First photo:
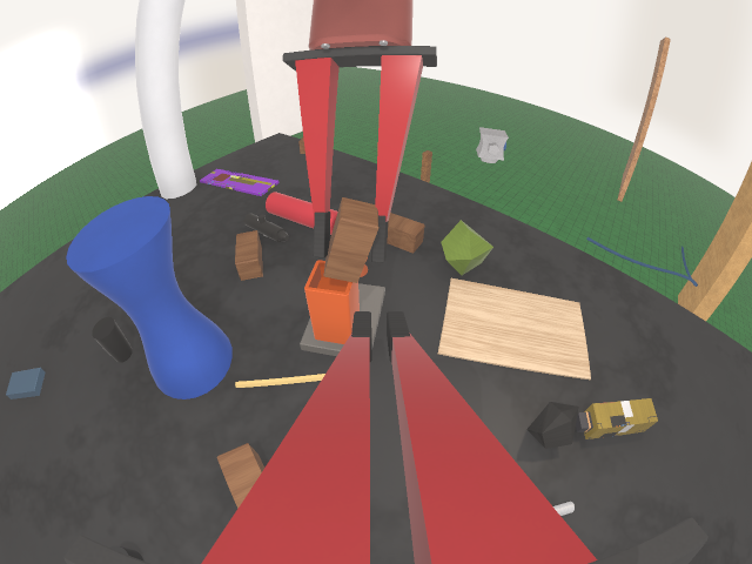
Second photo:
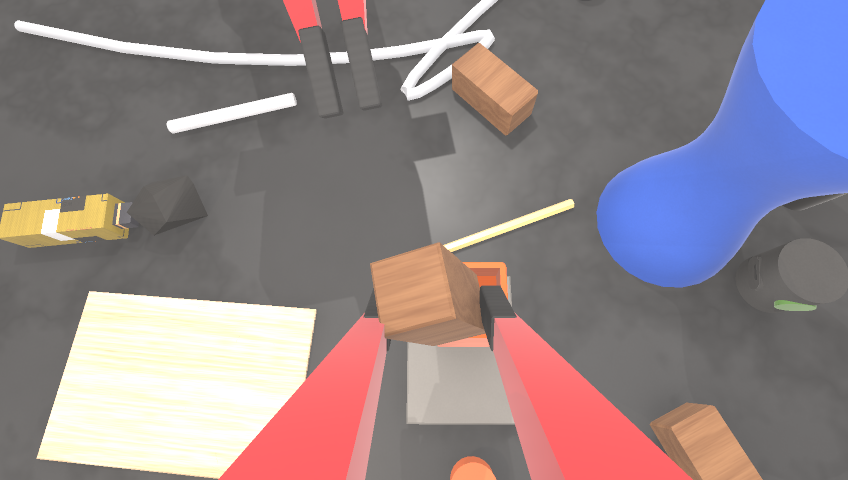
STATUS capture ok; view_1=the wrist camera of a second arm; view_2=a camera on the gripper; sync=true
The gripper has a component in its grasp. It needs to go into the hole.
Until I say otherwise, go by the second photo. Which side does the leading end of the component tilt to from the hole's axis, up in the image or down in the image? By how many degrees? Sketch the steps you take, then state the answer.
Leading end at [456, 310]
30 mm back along its center line: [429, 298]
If it were straight, that would be at [457, 295]
The difference has a component of 1.2 px down in the image
At about 3.28 px/mm, that's 1.2 / 3.28 = 0.4 mm
Its rear end leans asin(0.4 / 30) = 1° that way, so its leading end points up in the image
Final answer: up, 1°
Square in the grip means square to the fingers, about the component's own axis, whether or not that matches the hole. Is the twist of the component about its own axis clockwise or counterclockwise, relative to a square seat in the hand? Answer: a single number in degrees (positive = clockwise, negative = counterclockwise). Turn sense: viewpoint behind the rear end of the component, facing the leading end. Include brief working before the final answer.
Across its leading end, its midline runs from [450, 284] to [461, 337]
Square in the fingers, that would run from [455, 283] to [456, 337]
So it's rolled about 12° counterclockwise
Final answer: -12
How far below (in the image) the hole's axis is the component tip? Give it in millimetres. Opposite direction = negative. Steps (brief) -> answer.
Leading end at [456, 310], hole at [469, 298]
Gap along the axis ≈ 3.4 mm
Pushed straight in, it lands at [455, 311]
Its miss has a component of 12.8 px down in the image
Scale that way ≈ 2.66 px/mm
Offset = 12.8 / 2.66 = 4.8 mm
Final answer: 4.8
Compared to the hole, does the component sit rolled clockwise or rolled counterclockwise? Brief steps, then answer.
Across its leading end, its midline runs from [450, 284] to [461, 337]
Matched to the hole, that would run from [455, 283] to [456, 337]
So it's rolled about 11° counterclockwise
Final answer: counterclockwise
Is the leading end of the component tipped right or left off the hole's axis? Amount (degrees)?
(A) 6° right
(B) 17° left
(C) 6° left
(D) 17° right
D
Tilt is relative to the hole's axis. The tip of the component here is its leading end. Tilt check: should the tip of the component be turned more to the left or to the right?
left
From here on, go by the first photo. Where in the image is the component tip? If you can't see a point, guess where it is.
[341, 268]
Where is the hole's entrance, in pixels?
[331, 276]
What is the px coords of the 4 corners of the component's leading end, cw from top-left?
[327, 255], [356, 261], [355, 282], [324, 276]
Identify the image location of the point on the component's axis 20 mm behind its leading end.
[348, 245]
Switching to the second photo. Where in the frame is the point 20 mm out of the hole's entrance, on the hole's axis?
[472, 288]
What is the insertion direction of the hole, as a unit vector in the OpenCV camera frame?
[0.05, 0.30, 0.95]
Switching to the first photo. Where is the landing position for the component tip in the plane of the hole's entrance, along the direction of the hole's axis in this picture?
[341, 272]
